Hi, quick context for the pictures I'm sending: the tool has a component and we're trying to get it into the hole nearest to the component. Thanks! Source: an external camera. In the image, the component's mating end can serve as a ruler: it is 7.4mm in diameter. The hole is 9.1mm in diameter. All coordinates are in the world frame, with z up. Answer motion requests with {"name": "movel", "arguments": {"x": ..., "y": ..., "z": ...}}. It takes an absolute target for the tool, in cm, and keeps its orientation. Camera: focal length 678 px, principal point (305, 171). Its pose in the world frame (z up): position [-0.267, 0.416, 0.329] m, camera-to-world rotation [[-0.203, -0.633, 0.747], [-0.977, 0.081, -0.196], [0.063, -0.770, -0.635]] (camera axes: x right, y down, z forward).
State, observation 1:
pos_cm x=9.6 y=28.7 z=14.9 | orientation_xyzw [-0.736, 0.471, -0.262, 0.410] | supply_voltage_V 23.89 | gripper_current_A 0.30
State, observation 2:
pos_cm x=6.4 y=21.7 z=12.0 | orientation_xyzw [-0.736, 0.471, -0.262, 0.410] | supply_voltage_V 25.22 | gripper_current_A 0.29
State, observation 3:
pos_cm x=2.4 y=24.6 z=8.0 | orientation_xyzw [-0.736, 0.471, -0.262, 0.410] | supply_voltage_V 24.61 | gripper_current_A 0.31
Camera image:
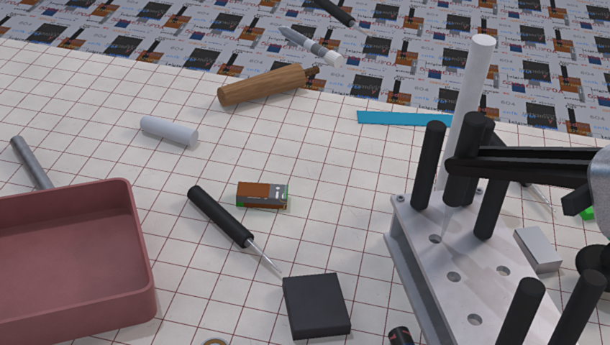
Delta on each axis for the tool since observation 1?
x=-7.2 y=-4.1 z=-6.9
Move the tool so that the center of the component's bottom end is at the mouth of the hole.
{"name": "movel", "arguments": {"x": 2.6, "y": 24.9, "z": 7.7}}
